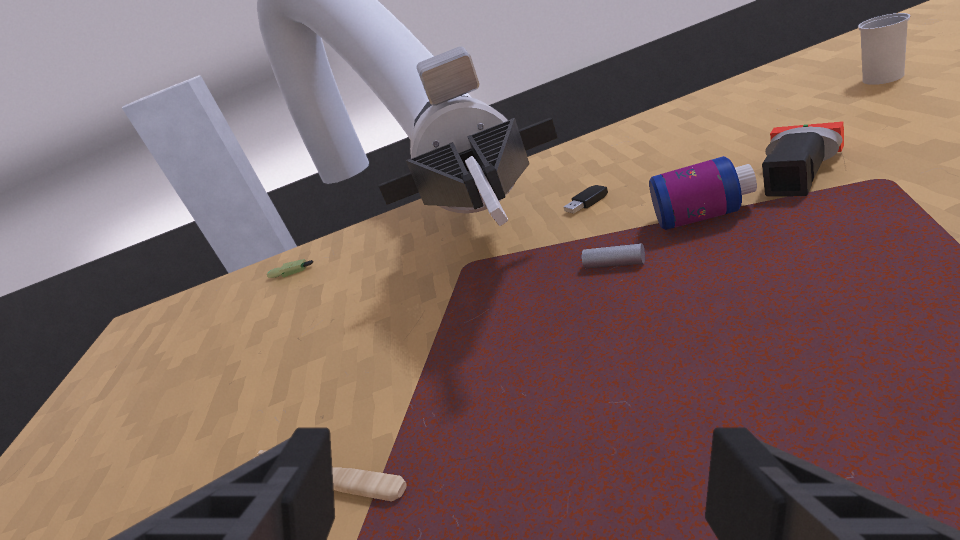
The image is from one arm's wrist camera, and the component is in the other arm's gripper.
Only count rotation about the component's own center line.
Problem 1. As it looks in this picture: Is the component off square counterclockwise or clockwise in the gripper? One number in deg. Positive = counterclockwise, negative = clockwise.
16
